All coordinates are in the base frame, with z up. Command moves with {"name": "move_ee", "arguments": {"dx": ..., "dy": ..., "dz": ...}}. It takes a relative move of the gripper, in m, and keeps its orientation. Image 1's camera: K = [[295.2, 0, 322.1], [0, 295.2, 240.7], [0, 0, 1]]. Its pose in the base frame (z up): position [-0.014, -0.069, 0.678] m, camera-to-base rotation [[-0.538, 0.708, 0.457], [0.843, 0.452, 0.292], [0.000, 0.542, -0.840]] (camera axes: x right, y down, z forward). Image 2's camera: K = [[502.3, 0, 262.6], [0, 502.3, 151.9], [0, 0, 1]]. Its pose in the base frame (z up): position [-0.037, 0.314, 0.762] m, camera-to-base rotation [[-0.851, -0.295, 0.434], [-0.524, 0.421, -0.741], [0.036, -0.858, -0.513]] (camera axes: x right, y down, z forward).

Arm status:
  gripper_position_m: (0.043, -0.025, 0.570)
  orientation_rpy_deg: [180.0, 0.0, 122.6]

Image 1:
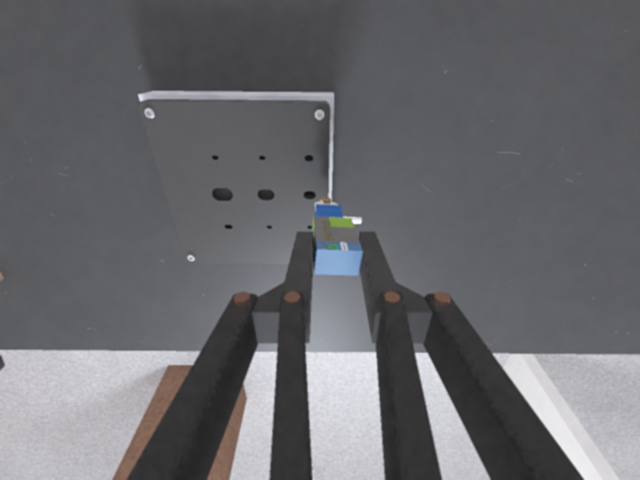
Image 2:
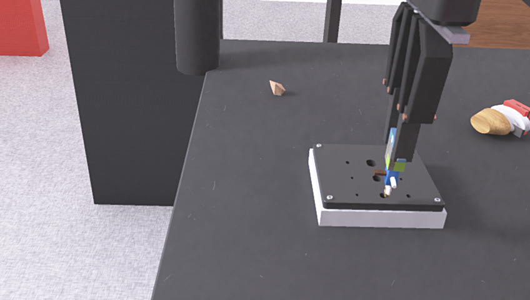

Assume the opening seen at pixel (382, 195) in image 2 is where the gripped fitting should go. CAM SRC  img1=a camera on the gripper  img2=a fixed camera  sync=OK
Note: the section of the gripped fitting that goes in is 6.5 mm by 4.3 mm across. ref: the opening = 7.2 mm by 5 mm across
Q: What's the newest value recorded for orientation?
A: [180.0, 0.0, 122.6]
